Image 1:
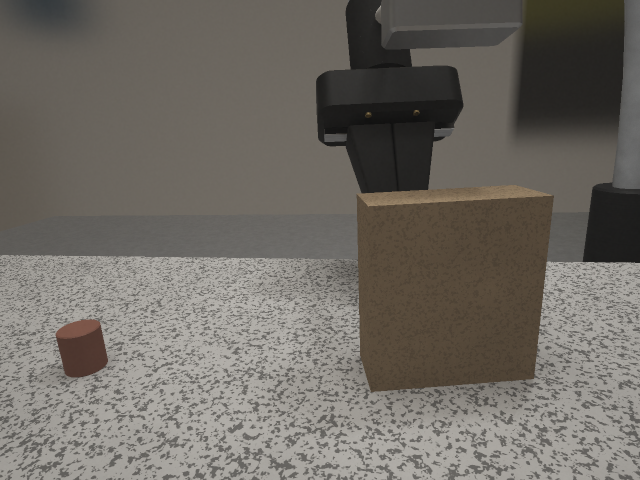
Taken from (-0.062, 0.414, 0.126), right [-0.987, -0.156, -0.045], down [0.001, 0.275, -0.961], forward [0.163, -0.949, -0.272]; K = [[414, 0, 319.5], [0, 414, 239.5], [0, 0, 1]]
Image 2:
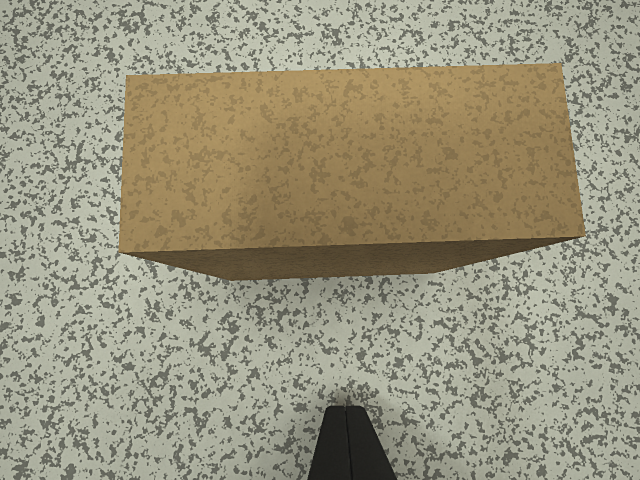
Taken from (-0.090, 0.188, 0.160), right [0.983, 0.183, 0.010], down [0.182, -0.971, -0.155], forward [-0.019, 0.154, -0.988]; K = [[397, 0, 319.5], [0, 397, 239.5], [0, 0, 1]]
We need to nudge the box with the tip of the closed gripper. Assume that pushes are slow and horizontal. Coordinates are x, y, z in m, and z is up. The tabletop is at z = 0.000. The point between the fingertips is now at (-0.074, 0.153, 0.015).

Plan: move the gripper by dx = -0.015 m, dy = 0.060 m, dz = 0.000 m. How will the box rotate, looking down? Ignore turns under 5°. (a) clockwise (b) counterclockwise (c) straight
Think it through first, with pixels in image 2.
The push goes from (344, 411) to (333, 236).
In image 2, it goes mostly up.
The center of mass is at (336, 211). Projected to the push's height, it's at (332, 229).
The push's line passes through the center of mass.
Pushing up, through the center of mass, slides it with almost no turn.
Answer: c

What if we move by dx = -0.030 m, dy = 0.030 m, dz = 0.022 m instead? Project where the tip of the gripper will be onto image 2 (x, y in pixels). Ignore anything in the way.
(269, 310)
